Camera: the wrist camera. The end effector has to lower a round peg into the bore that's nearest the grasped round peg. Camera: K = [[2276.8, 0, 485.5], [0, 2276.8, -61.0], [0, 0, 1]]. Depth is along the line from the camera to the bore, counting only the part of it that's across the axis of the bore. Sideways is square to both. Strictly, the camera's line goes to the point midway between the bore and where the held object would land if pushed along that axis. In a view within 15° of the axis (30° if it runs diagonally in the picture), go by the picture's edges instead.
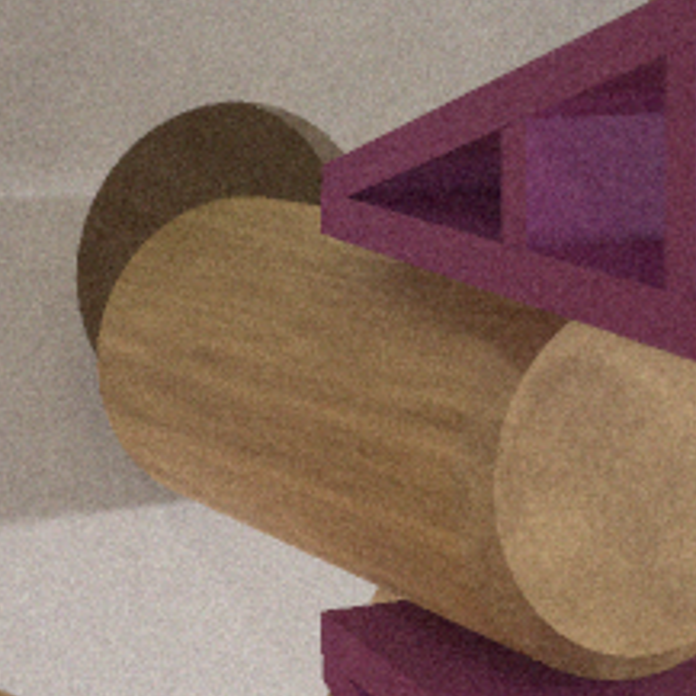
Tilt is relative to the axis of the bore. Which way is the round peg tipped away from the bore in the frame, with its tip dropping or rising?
dropping
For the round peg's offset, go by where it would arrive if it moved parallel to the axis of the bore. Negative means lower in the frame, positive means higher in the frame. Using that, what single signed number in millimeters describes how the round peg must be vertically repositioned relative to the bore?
+4.9 mm
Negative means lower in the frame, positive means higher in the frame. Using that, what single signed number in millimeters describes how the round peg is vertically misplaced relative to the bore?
-4.9 mm
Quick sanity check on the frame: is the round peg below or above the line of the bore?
Below
